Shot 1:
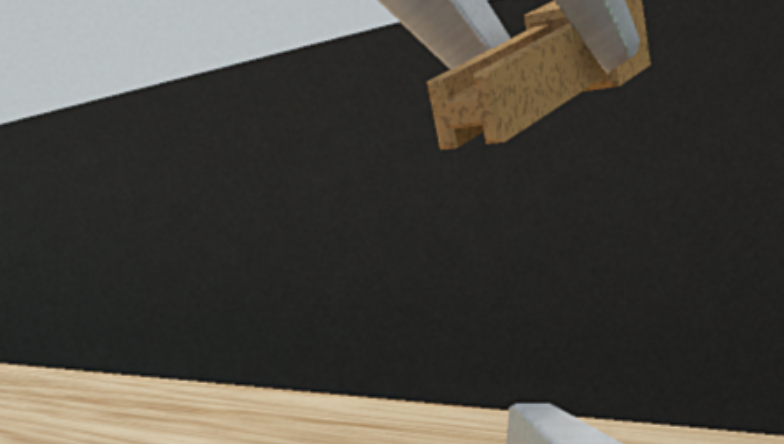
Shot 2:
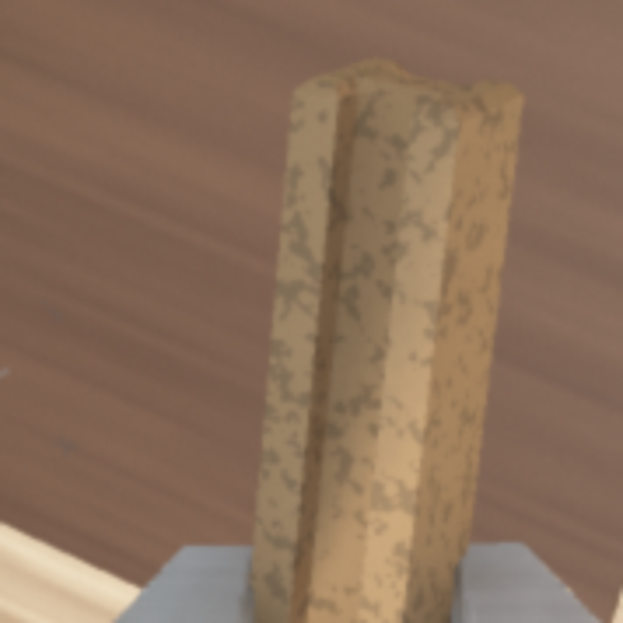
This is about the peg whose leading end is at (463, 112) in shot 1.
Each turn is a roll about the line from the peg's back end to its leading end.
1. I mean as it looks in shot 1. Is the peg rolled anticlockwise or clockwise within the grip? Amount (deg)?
Clockwise, 25°
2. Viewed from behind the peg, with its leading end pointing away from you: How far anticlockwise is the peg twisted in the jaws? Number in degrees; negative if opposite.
25
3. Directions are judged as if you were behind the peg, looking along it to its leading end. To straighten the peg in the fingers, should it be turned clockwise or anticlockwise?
Clockwise
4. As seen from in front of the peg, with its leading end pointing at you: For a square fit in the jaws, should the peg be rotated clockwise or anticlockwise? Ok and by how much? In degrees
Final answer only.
Anticlockwise, 25°
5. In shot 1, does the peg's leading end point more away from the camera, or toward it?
Toward
